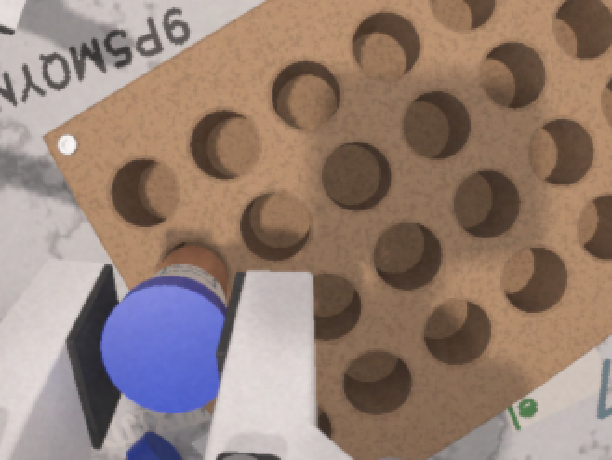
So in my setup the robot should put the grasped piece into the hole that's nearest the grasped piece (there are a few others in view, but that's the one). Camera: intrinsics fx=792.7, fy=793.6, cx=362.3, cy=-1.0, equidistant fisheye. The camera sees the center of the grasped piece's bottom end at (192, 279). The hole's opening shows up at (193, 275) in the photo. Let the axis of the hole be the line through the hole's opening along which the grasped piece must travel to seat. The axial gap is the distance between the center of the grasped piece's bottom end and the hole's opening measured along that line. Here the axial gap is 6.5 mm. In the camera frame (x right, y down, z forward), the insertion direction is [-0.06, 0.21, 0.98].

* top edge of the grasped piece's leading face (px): (192, 249)
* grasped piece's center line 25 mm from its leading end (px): (186, 297)
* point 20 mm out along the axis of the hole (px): (179, 288)
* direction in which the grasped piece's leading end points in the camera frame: [-0.16, 0.20, 0.97]
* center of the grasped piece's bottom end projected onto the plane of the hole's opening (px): (196, 275)

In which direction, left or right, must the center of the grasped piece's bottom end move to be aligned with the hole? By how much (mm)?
left, 0.9 mm

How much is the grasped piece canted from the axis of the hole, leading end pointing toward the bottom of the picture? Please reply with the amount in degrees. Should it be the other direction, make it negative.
0
